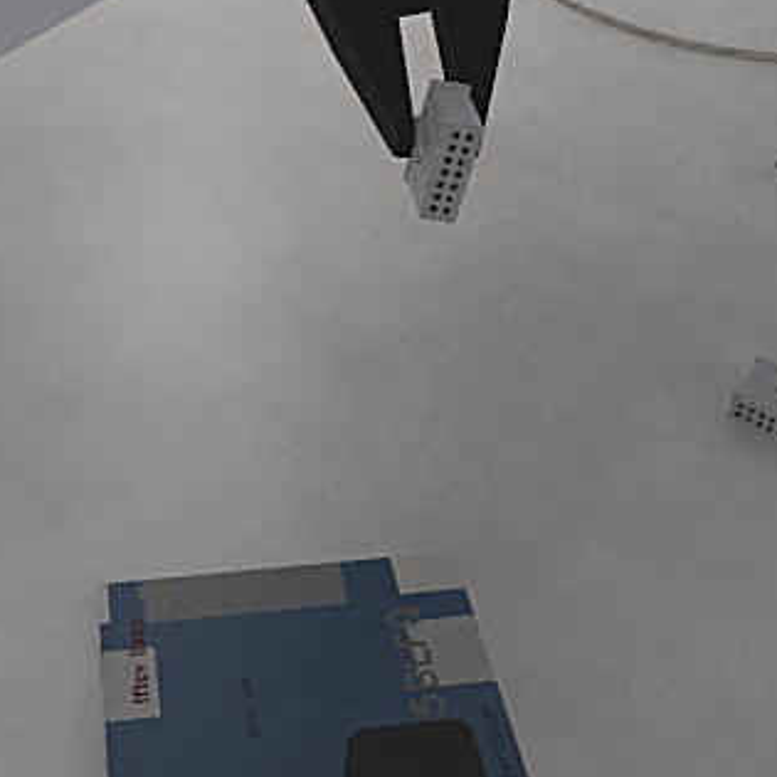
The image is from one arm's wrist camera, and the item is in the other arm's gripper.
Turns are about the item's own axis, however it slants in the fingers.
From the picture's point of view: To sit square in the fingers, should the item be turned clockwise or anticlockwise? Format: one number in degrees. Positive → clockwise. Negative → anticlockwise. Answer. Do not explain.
-10
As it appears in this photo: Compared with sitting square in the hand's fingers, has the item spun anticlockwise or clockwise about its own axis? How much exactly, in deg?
Clockwise, 10°
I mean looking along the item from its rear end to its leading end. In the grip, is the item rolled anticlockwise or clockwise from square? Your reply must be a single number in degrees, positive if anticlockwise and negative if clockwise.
10
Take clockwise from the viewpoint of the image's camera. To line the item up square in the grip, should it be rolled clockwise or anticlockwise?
Anticlockwise
